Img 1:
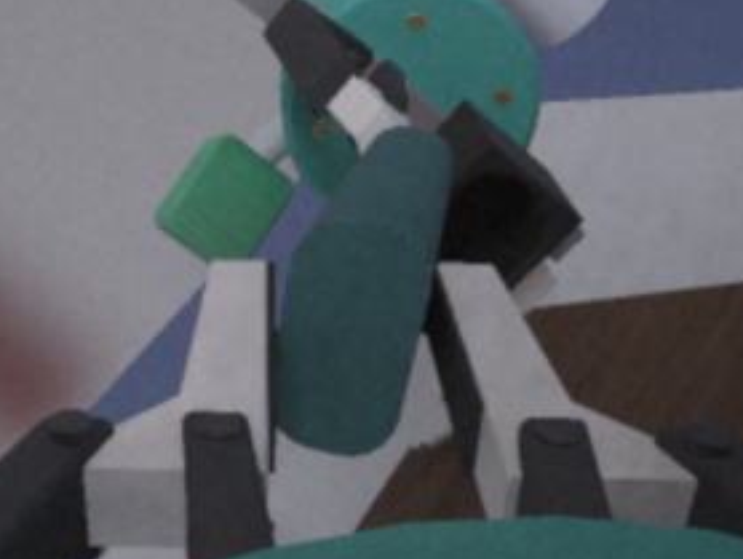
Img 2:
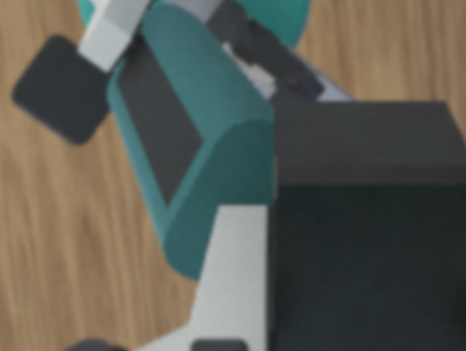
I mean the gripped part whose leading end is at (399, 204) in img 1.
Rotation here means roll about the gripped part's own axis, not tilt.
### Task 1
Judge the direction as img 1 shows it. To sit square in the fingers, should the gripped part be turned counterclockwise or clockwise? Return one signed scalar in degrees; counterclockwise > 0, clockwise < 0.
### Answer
9
